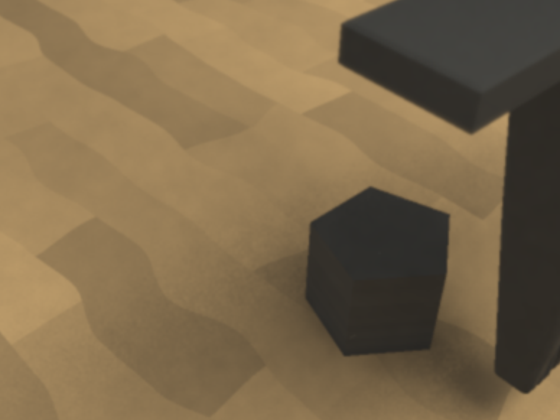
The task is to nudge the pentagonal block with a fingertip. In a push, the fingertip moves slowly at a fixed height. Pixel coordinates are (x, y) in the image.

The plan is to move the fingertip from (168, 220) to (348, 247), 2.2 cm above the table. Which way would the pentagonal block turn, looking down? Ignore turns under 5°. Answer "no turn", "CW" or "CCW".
no turn
